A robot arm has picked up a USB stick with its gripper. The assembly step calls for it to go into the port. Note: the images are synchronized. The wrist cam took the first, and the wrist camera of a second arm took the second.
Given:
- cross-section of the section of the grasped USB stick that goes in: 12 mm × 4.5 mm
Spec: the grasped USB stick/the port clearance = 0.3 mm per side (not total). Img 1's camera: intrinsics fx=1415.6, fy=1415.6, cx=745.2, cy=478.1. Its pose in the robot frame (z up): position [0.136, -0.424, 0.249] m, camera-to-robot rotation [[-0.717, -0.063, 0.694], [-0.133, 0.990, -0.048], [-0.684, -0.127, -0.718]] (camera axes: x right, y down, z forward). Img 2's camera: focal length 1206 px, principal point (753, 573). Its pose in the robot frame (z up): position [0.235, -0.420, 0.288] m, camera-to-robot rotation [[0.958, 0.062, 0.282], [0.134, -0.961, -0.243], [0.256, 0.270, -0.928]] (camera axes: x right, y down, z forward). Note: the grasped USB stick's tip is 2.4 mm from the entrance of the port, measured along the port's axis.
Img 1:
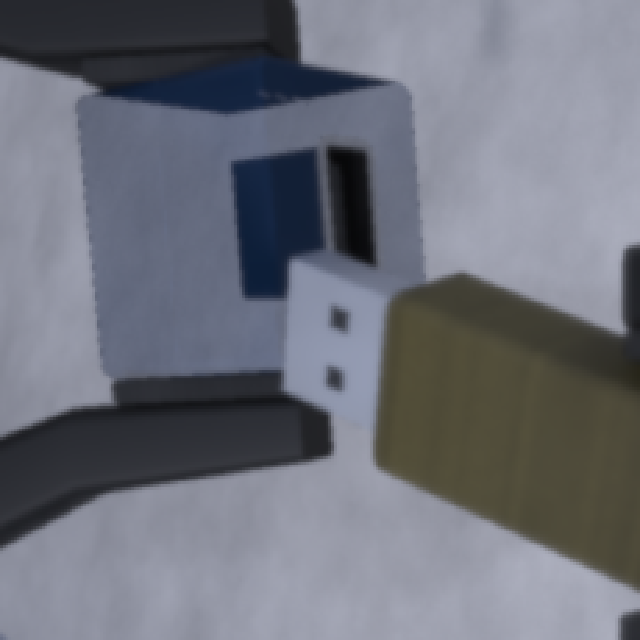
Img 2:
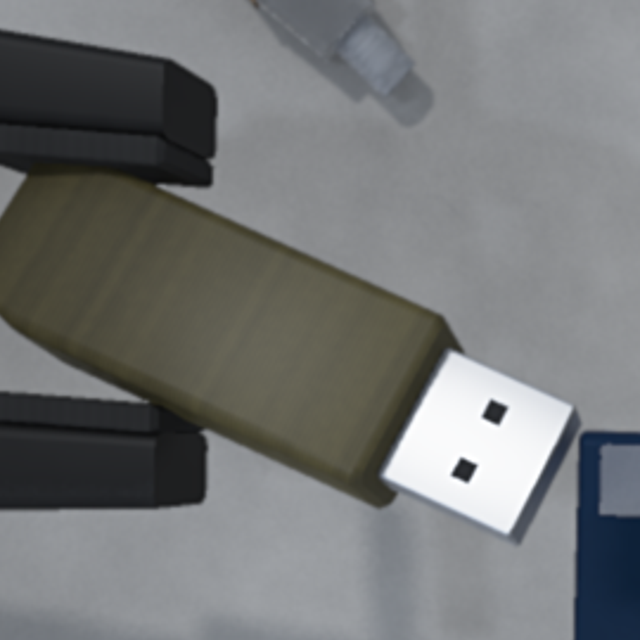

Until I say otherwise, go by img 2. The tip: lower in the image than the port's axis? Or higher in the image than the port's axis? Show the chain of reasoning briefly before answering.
Tip at (547, 477), port at (587, 585)
Gap along the axis ≈ 2.4 mm
Pushed straight in, it lands at (577, 478)
Its miss has a component of 106.0 px up in the image
Scale that way ≈ 11.72 px/mm
Offset = 106.0 / 11.72 = 9.0 mm
=> higher
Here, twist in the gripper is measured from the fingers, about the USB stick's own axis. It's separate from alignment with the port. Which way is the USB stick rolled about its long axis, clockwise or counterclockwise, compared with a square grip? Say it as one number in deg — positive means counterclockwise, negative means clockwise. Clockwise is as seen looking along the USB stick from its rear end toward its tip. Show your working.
Across its tip, its midline runs from (514, 543) to (580, 414)
Square in the fingers, that would run from (520, 544) to (576, 409)
So it's rolled about 18° counterclockwise
=> 18
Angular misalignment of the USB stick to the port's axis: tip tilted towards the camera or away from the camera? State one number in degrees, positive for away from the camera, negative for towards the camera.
-6
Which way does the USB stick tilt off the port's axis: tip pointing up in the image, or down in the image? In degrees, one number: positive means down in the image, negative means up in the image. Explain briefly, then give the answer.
Tip at (547, 477)
30 mm back along its center line: (222, 329)
If it were straight, that would be at (175, 465)
The difference has a component of 141.7 px up in the image
At about 12.26 px/mm, that's 141.7 / 12.26 = 11.6 mm
Its rear end leans asin(11.6 / 30) = 23° that way, so its tip points down in the image
=> 23
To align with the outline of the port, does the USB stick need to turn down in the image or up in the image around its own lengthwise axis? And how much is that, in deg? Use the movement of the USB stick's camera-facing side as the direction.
12° down
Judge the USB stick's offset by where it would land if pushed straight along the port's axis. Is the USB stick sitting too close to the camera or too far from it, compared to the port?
Too close
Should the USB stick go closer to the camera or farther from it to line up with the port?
Farther
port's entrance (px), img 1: (352, 218)
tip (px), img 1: (303, 319)
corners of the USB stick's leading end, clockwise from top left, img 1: (288, 257), (327, 247), (318, 377), (280, 391)
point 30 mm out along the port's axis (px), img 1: (629, 182)
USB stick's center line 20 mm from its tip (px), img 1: (495, 403)
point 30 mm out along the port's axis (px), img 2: (248, 575)
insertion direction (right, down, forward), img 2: [1.00, 0.03, 0.02]
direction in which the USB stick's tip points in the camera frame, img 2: [0.91, 0.42, -0.06]
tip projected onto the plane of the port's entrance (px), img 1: (283, 321)
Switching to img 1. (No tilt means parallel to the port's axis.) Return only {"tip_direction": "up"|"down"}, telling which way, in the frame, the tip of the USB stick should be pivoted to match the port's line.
{"tip_direction": "down"}
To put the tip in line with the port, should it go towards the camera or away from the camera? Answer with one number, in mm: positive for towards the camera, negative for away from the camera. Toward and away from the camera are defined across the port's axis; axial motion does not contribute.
-9.9
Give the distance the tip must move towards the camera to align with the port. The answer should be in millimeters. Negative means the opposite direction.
-9.9
